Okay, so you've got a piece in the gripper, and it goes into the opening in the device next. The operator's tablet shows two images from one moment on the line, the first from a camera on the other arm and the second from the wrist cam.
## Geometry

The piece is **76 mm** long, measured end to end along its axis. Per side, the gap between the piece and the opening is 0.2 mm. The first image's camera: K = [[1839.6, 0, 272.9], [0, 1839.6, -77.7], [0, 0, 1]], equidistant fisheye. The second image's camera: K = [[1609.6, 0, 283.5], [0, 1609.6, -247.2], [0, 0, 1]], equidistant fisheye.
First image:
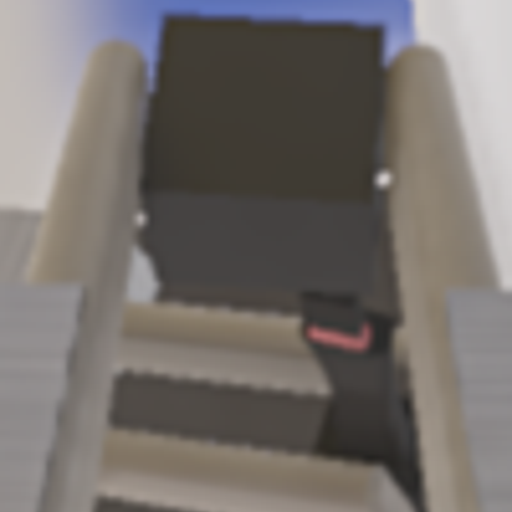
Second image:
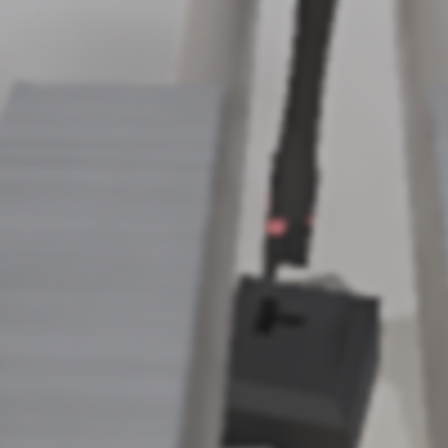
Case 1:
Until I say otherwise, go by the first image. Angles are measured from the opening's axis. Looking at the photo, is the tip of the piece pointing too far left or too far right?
It's pointing too far left.

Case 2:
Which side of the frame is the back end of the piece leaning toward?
Right

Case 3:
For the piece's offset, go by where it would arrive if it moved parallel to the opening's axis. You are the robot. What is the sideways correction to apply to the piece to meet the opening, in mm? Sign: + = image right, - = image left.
-2.9 mm

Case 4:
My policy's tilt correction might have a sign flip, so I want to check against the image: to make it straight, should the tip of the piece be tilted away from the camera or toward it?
The tip should be tilted away from the camera.

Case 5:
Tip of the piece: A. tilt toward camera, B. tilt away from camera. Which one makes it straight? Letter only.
B
